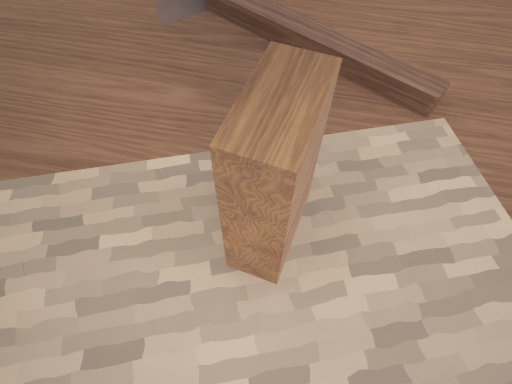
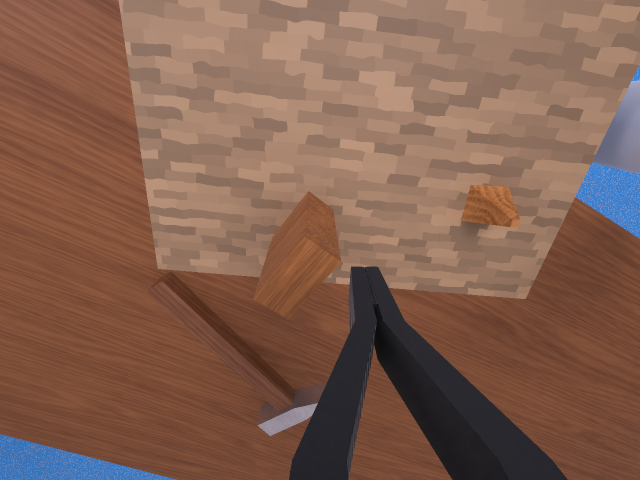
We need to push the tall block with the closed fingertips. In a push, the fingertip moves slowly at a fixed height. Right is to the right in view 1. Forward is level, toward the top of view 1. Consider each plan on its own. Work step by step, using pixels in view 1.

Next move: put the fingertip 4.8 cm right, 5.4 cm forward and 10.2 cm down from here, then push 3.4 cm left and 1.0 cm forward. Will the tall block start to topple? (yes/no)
Center of mass: (274, 180)
Path: (362, 140) to (278, 121)
The push is 9.9 cm up, and the edge of the base is 1.6 cm past the center of mass.
Tipping takes table friction over about 0.2, and most tables have more.
Answer: yes

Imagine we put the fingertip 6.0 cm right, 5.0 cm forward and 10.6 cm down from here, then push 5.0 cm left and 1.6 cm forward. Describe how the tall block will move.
Center of mass: (274, 180)
Path: (389, 154) to (267, 125)
The push is 9.5 cm up, and the edge of the base is 1.6 cm past the center of mass.
Tipping takes table friction over about 0.2, and most tables have more.
Answer: It starts to tip over.
